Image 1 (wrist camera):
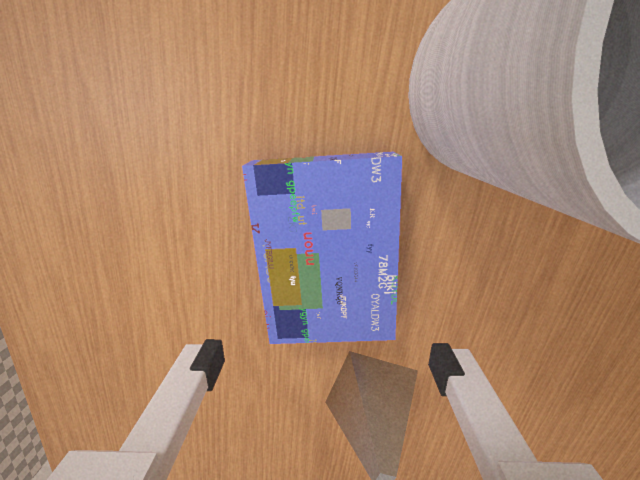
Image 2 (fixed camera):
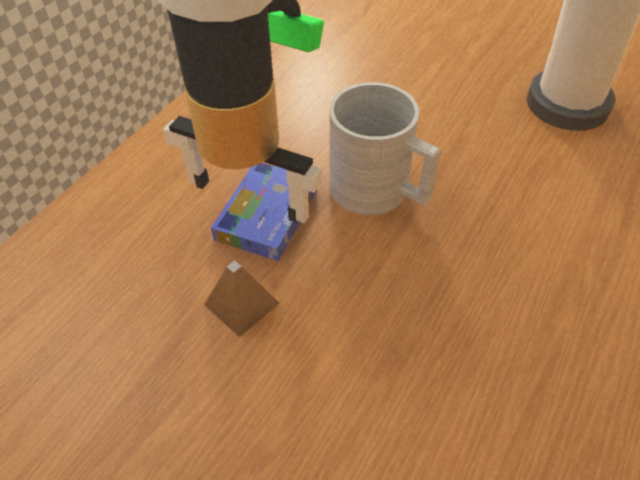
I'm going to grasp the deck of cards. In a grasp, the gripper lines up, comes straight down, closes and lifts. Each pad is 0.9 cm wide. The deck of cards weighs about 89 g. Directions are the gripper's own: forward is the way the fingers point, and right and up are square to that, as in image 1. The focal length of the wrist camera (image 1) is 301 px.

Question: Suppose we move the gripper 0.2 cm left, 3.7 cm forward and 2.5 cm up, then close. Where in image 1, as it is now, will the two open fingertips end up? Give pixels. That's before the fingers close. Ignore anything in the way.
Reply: [239, 256] and [409, 258]

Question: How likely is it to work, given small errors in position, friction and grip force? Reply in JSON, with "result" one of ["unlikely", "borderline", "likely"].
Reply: {"result": "likely"}

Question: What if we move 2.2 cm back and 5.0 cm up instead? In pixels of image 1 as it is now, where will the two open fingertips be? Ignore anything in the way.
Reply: [177, 264] and [479, 267]

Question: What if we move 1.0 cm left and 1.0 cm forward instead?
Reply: [210, 333] and [399, 336]

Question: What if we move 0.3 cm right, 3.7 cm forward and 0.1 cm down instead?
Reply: [252, 302] and [412, 304]
